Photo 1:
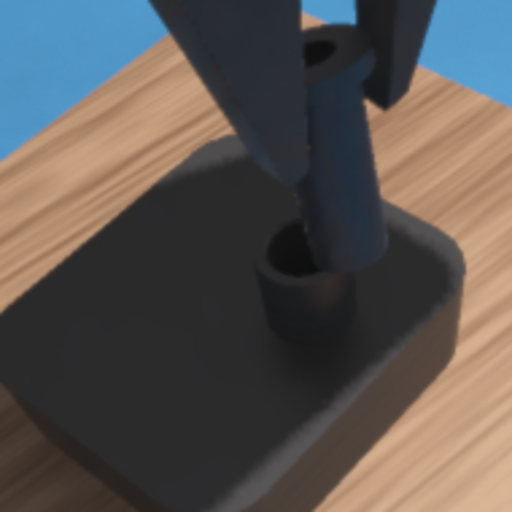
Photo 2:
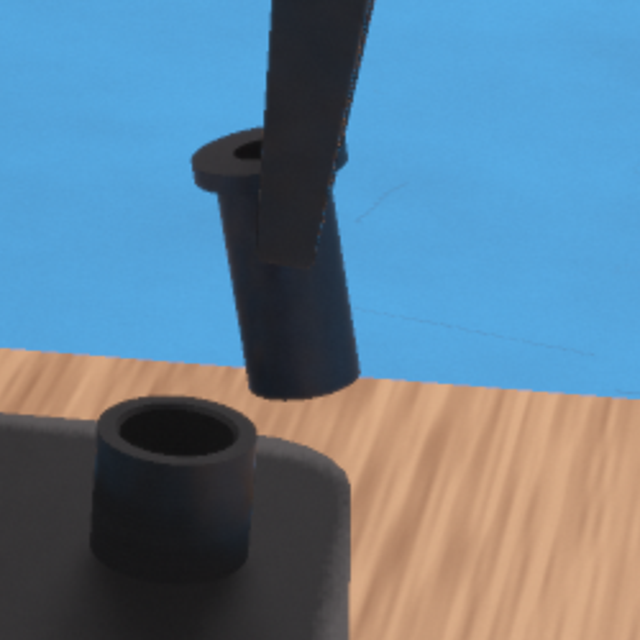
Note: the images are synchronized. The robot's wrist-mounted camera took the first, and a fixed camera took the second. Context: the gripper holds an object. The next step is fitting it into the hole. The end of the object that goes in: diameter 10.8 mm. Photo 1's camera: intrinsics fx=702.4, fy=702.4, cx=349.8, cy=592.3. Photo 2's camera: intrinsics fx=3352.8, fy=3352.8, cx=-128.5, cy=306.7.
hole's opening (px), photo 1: (302, 246)
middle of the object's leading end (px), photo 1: (350, 249)
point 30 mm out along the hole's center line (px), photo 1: (270, 32)
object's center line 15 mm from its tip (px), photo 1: (325, 135)
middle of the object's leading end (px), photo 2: (304, 378)
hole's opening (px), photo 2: (177, 429)
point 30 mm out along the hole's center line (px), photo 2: (197, 143)
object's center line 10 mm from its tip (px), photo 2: (289, 282)
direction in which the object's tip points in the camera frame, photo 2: [0.19, 0.93, 0.33]
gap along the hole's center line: 7.4 mm
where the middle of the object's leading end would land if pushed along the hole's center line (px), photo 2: (298, 447)
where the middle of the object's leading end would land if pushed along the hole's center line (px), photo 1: (353, 289)
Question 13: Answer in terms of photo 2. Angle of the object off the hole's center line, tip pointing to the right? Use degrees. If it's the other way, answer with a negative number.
13
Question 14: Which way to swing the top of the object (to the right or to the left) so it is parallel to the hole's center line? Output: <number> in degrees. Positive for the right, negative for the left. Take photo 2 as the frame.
13
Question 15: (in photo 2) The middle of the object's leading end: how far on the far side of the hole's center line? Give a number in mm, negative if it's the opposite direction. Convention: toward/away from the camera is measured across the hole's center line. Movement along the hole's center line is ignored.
-2.0
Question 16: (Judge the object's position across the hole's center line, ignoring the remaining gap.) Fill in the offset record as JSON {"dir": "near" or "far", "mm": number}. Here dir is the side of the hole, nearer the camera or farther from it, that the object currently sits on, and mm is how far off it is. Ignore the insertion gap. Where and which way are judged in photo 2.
{"dir": "near", "mm": 2.0}
